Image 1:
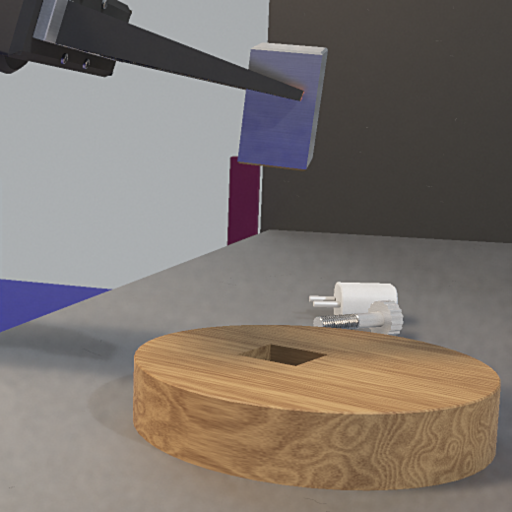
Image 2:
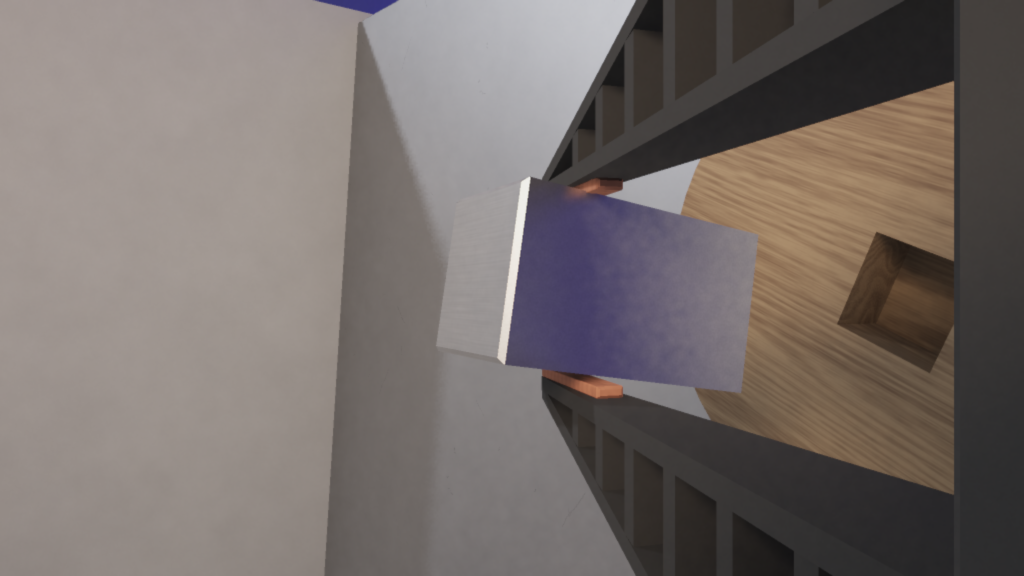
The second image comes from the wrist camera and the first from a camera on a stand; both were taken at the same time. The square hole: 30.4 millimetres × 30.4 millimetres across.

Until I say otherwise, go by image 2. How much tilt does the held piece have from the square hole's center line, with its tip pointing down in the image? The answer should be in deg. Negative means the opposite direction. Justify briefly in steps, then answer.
Tip at (699, 311)
50 mm back along its center line: (481, 272)
If it were straight, that would be at (491, 311)
The difference has a component of 39.5 px up in the image
At about 5.76 px/mm, that's 39.5 / 5.76 = 6.9 mm
Its rear end leans asin(6.9 / 50) = 8° that way, so its tip points down in the image
Answer: 8

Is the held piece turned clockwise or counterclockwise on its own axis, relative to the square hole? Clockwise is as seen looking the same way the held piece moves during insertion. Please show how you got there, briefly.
Across its tip, its midline runs from (691, 379) to (706, 245)
Matched to the square hole, that would run from (674, 371) to (725, 249)
So it's rolled about 24° counterclockwise
Answer: Counterclockwise

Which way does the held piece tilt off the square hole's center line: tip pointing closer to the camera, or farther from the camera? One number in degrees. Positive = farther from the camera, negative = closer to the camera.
-6

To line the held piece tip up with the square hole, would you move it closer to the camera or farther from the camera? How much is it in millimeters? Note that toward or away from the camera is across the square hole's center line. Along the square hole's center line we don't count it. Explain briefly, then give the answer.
Image 2: tip at (699, 311), square hole at (902, 300)
Image 1: tip at (275, 161), square hole at (282, 354)
Let g be the gap along the axis, d the offset away from image 2's camera, and s the offset downward in image 2
s ≈ 3.3 mm
In image 2 it looks 36.8 mm out along the axis: 0.48 g + 0.88 d - 0.01 s = 36.8
In image 1 it looks 87.6 mm out along the axis: 0.97 g - 0.02 d + 0.23 s = 87.6
Solving: g = 89.4 mm, d = -6.9 mm
Answer: 6.9 mm farther
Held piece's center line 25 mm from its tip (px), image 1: (282, 106)
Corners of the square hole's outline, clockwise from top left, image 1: (236, 354), (270, 344), (328, 354), (295, 366)
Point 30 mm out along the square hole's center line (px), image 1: (285, 291)
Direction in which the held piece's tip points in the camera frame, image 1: [-0.05, 0.95, 0.31]
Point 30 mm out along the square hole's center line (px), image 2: (838, 298)
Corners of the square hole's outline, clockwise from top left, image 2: (876, 231), (979, 271), (929, 373), (836, 324)
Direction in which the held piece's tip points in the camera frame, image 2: [0.89, 0.15, 0.43]
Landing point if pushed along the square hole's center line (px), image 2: (928, 311)
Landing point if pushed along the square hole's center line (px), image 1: (267, 351)
